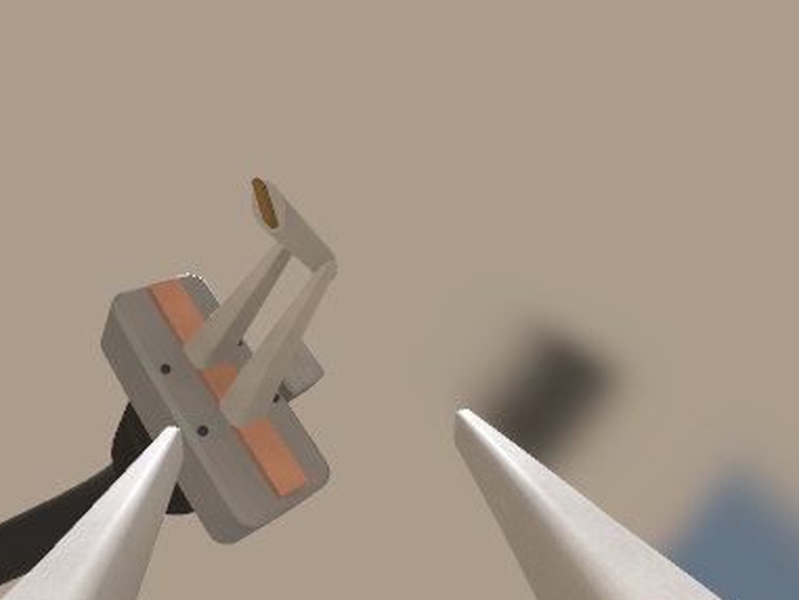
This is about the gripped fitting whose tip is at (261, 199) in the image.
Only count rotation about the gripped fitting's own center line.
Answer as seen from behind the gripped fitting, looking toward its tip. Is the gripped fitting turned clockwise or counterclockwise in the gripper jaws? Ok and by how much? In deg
19 degrees counterclockwise
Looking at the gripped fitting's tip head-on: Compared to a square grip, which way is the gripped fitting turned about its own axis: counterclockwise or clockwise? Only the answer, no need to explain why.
clockwise
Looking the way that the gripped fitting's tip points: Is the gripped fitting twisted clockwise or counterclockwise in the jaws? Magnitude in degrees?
19 degrees counterclockwise
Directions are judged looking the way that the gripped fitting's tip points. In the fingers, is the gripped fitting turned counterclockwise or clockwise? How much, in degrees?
19 degrees counterclockwise
